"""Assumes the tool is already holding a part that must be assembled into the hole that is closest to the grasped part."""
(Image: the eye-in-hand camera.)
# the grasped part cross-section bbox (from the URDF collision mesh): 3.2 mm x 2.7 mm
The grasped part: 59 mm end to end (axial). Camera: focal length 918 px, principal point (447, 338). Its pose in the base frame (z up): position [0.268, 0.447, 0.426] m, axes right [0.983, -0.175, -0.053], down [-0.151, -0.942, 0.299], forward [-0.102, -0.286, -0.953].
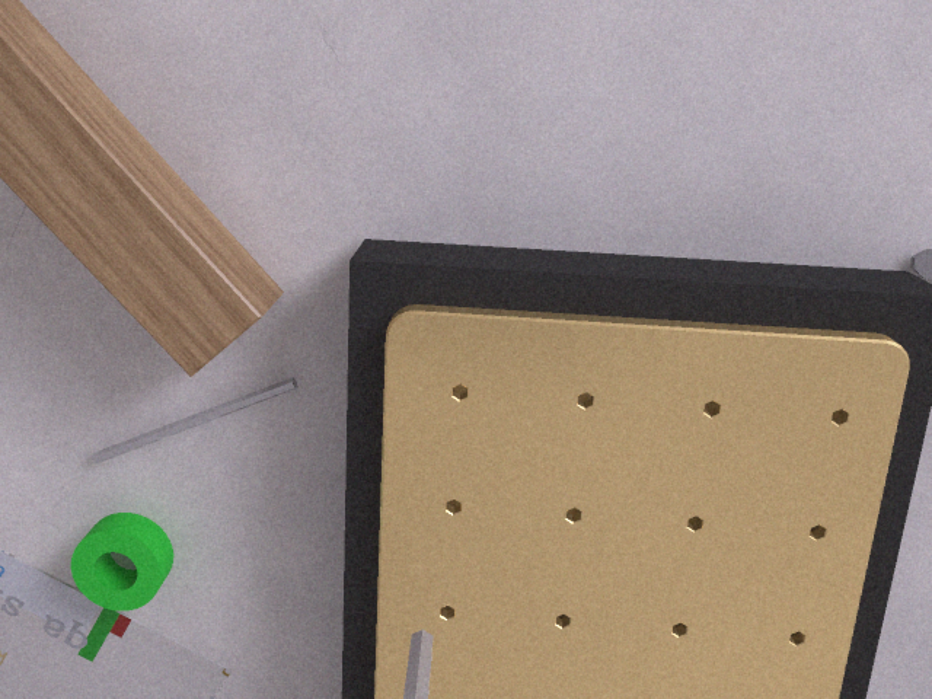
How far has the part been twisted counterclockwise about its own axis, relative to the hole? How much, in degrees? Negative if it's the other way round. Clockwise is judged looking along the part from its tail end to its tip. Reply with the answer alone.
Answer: 0.0
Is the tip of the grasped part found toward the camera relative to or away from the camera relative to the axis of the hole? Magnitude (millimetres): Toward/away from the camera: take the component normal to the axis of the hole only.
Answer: Toward, 0.2 mm
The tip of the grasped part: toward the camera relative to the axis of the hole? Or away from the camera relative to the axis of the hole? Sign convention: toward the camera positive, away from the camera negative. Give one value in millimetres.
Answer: +0.2
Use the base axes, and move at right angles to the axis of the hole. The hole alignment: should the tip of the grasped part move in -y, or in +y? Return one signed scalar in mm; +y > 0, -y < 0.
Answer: -0.5
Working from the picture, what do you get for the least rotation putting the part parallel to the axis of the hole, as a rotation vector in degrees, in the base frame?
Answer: [5, -2, 0]
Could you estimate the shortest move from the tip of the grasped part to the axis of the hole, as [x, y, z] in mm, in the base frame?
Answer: [1.2, -0.5, 0.0]
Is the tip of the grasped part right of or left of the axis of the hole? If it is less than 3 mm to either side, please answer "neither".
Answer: neither
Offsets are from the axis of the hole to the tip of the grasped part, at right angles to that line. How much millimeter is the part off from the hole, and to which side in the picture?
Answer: 1.3 mm to the left
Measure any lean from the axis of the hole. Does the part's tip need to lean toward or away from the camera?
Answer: It needs to lean toward the camera.
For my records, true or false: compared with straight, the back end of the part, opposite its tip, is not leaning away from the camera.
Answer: True
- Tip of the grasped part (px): (422, 639)
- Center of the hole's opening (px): (460, 392)
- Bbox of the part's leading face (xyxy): [411, 629, 433, 650]
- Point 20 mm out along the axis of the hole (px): (456, 428)
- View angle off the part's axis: 30.0°
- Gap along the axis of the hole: 89.4 mm
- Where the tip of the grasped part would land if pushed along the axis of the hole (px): (454, 391)
